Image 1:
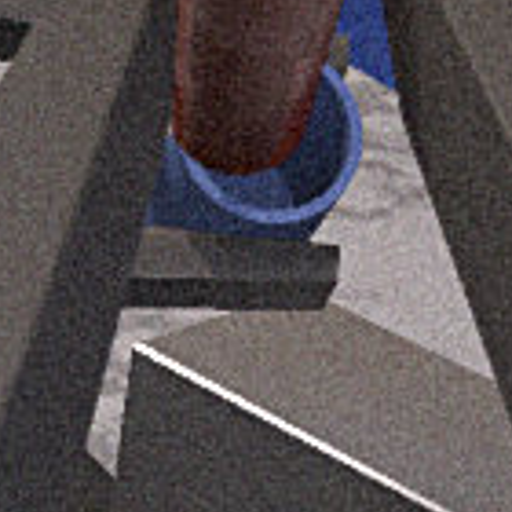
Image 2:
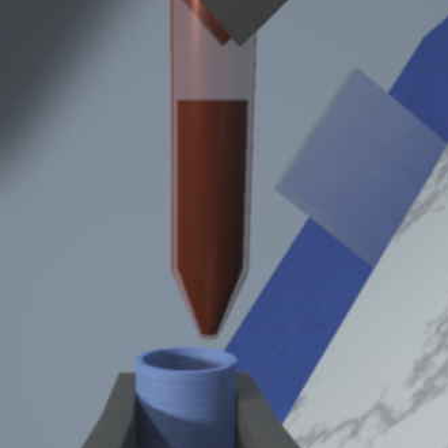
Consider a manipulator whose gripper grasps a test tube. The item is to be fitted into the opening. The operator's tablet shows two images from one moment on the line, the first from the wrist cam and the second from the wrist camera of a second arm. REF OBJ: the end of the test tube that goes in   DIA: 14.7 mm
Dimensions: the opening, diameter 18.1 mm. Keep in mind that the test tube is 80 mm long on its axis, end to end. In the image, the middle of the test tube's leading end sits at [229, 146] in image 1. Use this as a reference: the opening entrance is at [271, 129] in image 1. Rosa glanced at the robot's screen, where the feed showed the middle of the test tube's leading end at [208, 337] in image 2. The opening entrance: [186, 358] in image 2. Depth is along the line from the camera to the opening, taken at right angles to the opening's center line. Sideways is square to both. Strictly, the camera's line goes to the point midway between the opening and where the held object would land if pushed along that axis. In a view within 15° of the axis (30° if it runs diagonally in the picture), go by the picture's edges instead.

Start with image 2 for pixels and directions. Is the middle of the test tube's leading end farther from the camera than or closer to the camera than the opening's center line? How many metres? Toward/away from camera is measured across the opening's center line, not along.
0.0050 m closer
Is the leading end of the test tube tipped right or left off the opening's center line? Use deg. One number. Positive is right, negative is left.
0
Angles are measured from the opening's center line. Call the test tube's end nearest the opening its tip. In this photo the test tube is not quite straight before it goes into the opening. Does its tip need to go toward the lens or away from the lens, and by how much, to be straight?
Toward the lens, 5°
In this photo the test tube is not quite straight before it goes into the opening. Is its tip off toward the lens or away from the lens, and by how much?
Away from the lens, 5°
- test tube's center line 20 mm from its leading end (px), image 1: [241, 82]
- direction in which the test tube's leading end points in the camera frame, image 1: [-0.04, 0.49, 0.87]
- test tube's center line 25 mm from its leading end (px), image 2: [210, 208]
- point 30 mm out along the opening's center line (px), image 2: [187, 210]
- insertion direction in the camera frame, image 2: [0.00, 0.97, 0.25]
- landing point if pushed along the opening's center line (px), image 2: [208, 365]
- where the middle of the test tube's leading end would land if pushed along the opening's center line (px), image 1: [221, 161]
